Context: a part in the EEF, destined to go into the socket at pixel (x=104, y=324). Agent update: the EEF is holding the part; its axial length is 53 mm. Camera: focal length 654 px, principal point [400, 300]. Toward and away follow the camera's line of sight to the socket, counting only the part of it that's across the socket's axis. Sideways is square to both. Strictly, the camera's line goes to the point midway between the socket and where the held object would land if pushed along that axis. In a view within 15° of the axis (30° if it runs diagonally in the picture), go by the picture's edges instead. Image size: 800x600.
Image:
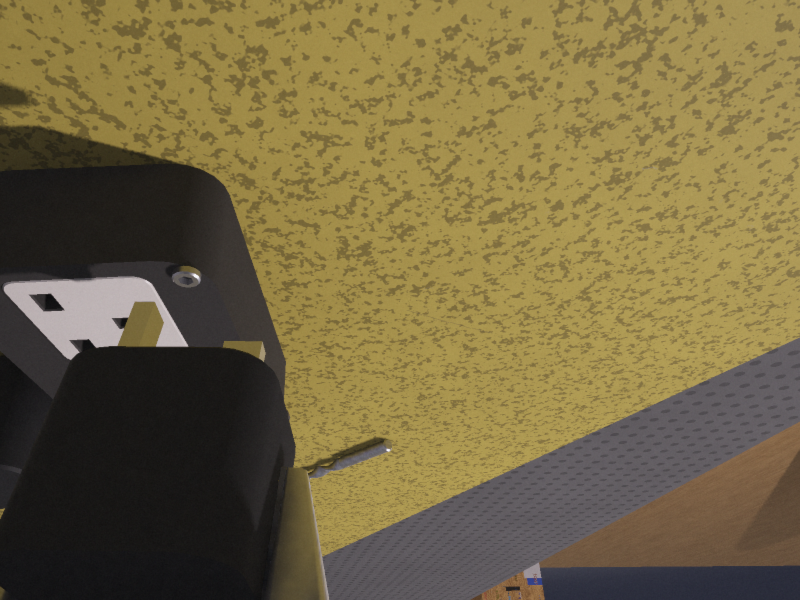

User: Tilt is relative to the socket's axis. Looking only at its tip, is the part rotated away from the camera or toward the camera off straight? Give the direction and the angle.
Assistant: Away from the camera, 7°
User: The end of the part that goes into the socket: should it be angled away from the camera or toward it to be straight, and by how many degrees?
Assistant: Toward the camera, 7°
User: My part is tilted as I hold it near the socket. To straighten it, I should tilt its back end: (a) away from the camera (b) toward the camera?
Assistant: a
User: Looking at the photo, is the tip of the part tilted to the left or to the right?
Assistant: To the right.
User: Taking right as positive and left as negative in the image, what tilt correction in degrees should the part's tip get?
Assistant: -7°
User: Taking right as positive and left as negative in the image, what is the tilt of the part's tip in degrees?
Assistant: 7°
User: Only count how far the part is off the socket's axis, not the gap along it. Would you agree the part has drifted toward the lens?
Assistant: Yes
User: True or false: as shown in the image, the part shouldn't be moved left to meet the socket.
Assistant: False
